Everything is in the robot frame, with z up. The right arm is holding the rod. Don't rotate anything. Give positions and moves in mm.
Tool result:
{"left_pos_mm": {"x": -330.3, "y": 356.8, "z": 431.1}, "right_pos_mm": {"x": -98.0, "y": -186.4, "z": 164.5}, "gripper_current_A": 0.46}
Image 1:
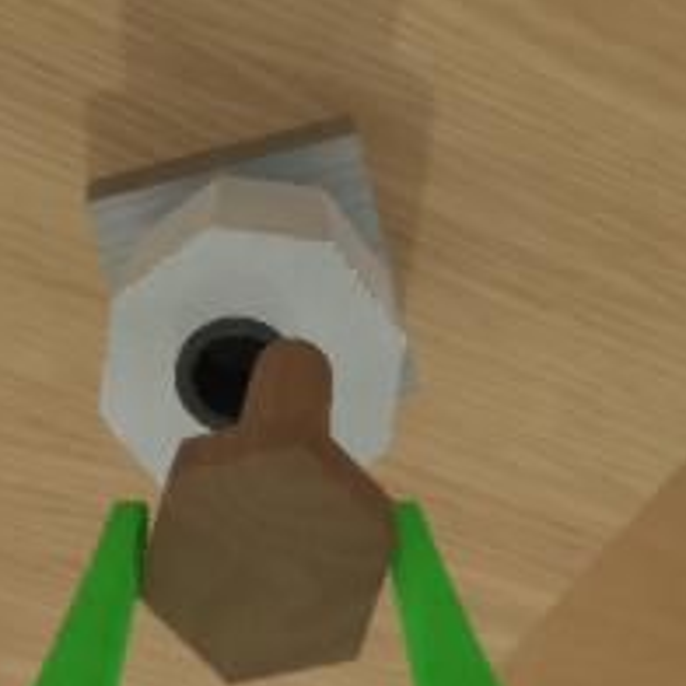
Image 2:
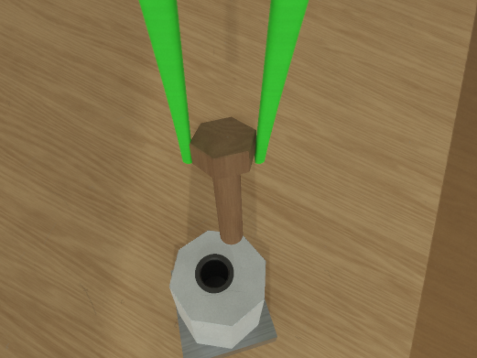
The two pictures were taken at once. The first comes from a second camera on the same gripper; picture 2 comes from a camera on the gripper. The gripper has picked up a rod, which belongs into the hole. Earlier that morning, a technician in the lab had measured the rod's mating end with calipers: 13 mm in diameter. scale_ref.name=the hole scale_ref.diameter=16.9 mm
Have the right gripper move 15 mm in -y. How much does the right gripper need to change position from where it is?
{"x": 0.0, "y": -15.0, "z": 0.0}
